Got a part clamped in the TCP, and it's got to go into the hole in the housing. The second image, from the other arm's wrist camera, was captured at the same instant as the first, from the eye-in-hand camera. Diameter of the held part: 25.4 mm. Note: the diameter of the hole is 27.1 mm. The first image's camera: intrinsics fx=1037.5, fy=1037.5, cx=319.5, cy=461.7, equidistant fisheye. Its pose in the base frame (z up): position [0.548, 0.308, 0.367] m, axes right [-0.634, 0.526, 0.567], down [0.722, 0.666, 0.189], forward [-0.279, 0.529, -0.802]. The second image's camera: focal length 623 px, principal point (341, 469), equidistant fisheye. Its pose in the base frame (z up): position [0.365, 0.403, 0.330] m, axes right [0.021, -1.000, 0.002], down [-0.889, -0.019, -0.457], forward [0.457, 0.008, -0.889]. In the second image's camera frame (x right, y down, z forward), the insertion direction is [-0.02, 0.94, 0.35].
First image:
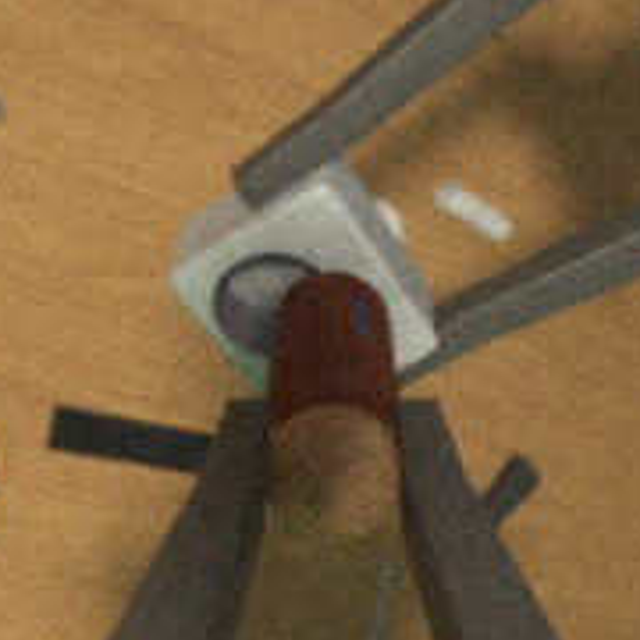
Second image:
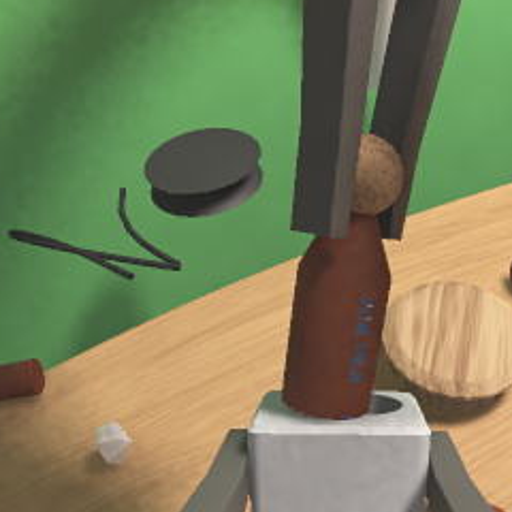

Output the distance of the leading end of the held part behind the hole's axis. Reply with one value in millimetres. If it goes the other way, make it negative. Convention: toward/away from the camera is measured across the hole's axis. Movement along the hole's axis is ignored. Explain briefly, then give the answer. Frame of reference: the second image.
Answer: The second image: leading end at (325, 403), hole at (357, 403)
The first image: leading end at (332, 324), hole at (273, 307)
Let g be the gap along the axis, d the offset away from the second image's camera, and s the offset to the right in the second image
s ≈ -9.5 mm
In the second image it looks -0.4 mm out along the axis: 0.97 g + 0.25 d + 0.01 s = -0.4
In the first image it looks 13.0 mm across the axis (right is positive): -0.79 d - 0.61 s = 13.0
Solving: g = 2.0 mm, d = -9.1 mm
So: -9.1
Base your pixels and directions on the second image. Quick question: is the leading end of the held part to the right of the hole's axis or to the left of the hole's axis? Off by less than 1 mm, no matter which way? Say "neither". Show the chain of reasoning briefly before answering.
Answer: Leading end at (325, 403), hole at (357, 403)
Gap along the axis ≈ 2.0 mm
Pushed straight in, it lands at (325, 410)
Its miss has a component of 32.5 px to the left
Scale that way ≈ 3.42 px/mm
Offset = 32.5 / 3.42 = 9.5 mm
So: left
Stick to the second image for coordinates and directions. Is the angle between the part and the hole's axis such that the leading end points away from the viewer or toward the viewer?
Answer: away
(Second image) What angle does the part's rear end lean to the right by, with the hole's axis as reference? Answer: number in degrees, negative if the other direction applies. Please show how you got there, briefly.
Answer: Leading end at (325, 403)
50 mm back along its center line: (351, 228)
If it were straight, that would be at (327, 226)
The difference has a component of 24.6 px to the right
At about 3.76 px/mm, that's 24.6 / 3.76 = 6.5 mm
Its rear end leans asin(6.5 / 50) = 7° that way, so its leading end points to the left
So: +7
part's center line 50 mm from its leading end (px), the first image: (332, 432)
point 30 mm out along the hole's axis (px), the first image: (267, 384)
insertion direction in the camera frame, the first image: [0.01, -0.62, 0.78]
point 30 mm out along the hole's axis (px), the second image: (360, 303)
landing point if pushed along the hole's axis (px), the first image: (332, 319)
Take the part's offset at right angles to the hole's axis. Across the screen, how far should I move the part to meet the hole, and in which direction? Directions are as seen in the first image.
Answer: 12.9 mm to the left
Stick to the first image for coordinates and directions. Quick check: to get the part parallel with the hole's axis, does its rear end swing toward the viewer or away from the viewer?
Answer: away
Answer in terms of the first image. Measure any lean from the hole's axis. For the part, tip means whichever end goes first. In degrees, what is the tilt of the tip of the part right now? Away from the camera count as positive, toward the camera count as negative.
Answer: +9°
